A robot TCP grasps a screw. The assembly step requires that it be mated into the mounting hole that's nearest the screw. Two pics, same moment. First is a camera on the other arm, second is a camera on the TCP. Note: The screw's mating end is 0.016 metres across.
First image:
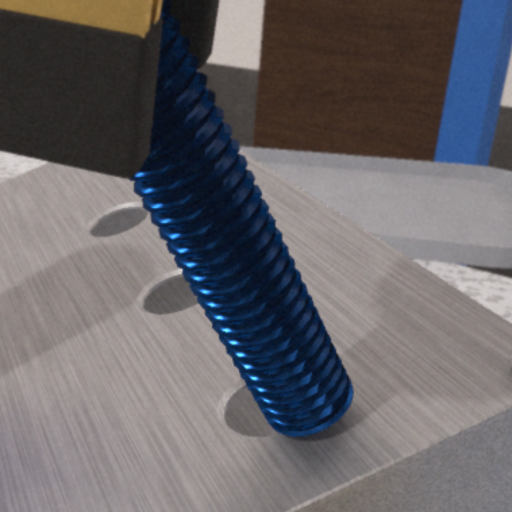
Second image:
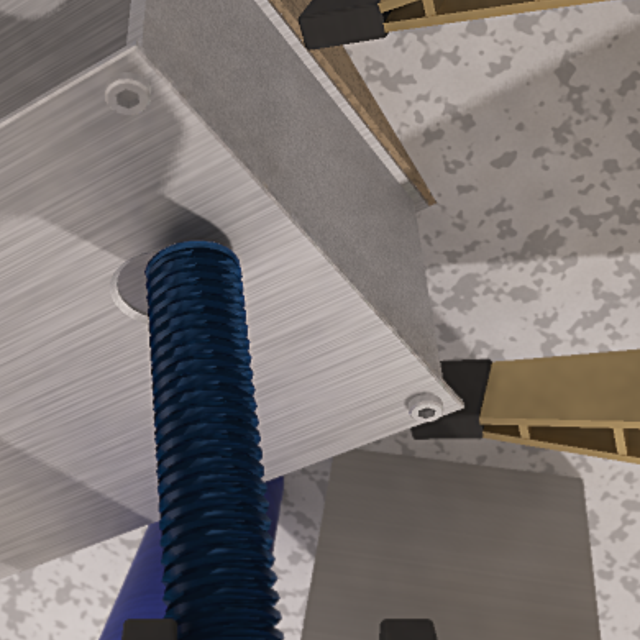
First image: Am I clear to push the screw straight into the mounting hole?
Not yet. Tilt the screw's rear end 10° to the right and 2° further from the camera, pivoting on its tip. Shift the screw 0.0066 m to the left and 0.0071 m further from the camera. Then slide it straight in.
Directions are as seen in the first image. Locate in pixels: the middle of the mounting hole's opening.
(269, 401)
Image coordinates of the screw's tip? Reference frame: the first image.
(310, 404)
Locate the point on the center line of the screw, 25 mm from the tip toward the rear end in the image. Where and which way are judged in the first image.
(252, 293)
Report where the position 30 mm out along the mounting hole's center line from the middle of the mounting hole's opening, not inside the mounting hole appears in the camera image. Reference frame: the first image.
(226, 258)
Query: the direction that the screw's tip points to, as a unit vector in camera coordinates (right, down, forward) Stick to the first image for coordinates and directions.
[0.47, 0.71, 0.53]
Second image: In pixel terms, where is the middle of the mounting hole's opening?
(167, 290)
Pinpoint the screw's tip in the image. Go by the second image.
(193, 266)
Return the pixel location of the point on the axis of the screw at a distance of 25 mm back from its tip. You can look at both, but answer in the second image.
(204, 403)
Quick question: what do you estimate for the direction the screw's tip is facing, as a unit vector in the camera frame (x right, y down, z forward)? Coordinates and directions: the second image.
[-0.09, -0.79, 0.60]
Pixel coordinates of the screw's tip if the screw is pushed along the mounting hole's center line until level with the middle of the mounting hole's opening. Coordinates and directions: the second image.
(193, 255)
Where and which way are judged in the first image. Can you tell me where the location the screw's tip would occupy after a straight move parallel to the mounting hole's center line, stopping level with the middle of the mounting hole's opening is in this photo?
(313, 415)
